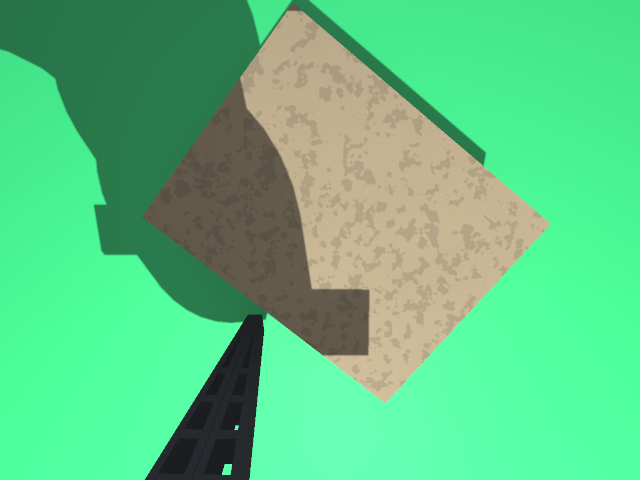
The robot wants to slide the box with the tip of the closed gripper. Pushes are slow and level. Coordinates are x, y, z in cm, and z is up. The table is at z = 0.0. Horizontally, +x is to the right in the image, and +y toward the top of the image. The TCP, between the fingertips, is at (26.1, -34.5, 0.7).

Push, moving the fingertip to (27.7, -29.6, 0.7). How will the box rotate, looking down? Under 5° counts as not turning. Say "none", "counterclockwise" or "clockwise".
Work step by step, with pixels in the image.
The push goes from (256, 322) to (289, 218).
In the image, it goes mostly up.
The center of mass is at (339, 218).
The push's line passes left of the center of mass.
Pushing up, left of the center of mass, turns it clockwise.
Answer: clockwise
